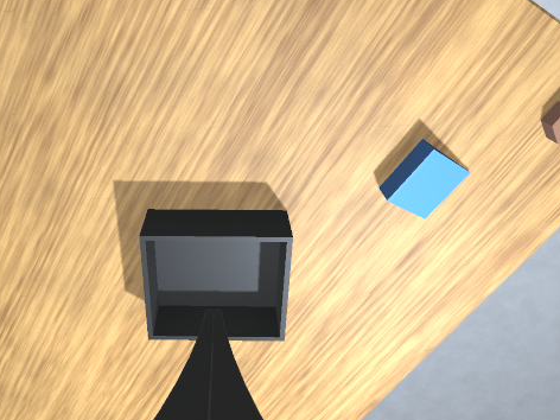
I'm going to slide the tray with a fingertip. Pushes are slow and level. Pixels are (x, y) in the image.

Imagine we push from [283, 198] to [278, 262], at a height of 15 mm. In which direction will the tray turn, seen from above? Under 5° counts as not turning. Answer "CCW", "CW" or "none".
CW

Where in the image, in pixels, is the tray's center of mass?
[216, 271]

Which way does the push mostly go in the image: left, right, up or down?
down
